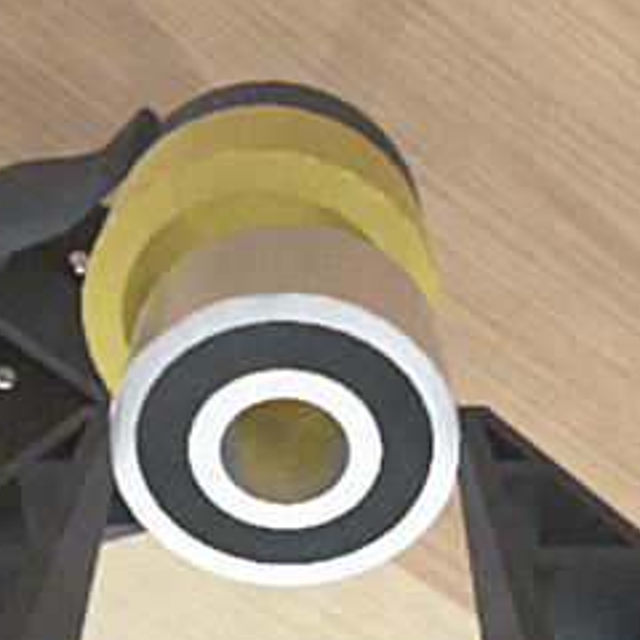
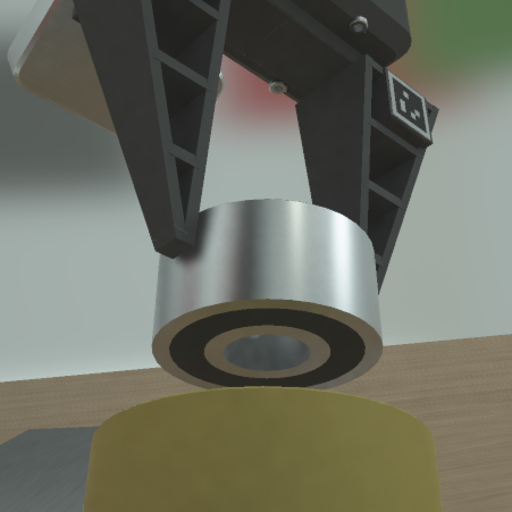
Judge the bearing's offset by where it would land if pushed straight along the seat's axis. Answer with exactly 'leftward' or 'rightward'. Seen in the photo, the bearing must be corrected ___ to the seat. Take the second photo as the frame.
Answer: leftward

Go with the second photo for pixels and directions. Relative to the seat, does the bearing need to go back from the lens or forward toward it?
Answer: Forward toward the lens, 6.0 mm.

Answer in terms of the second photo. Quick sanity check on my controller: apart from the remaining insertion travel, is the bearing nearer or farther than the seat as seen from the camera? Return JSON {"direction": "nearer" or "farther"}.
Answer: {"direction": "farther"}

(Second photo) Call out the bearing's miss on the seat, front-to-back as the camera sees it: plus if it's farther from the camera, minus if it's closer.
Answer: +6.0 mm
